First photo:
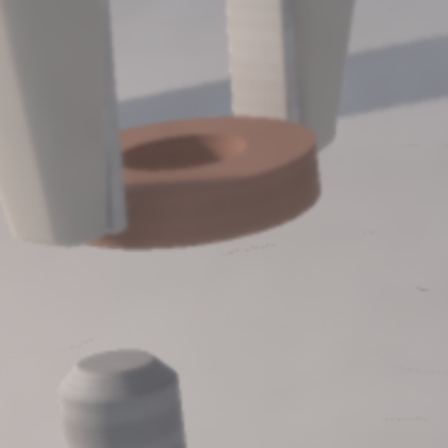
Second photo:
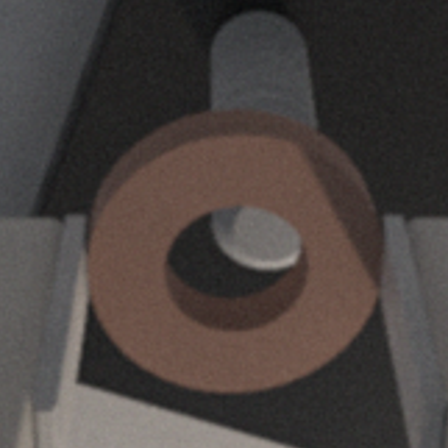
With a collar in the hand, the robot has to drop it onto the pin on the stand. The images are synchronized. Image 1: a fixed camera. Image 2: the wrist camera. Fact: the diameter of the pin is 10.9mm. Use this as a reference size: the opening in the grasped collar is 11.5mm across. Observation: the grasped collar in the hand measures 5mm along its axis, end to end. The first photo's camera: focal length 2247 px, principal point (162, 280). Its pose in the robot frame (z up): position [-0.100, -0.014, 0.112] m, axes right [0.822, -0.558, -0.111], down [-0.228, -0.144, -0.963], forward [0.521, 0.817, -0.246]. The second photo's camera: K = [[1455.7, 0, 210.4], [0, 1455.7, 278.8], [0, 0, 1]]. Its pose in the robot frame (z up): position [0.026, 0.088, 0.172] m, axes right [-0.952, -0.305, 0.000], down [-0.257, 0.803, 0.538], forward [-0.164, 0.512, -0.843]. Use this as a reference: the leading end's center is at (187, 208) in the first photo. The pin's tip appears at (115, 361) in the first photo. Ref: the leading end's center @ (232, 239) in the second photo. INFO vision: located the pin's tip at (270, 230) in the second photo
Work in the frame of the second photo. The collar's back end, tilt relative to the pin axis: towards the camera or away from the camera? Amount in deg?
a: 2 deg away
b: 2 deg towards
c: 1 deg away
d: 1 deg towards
b
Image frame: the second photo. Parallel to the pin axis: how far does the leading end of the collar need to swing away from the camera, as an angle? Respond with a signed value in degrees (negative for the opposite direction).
-2
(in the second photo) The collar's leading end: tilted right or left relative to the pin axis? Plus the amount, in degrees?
left, 3 deg
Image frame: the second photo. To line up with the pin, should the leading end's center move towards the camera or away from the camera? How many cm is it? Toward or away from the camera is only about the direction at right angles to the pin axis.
away, 0.74 cm
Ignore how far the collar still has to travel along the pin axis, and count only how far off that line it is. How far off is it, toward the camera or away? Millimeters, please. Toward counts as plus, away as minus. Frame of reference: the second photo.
+7.4 mm
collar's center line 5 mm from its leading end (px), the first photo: (180, 153)
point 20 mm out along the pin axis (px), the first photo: (88, 142)
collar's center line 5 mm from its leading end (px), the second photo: (236, 270)
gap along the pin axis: 1.35 cm
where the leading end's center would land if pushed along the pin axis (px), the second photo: (230, 161)
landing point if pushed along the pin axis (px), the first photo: (203, 356)
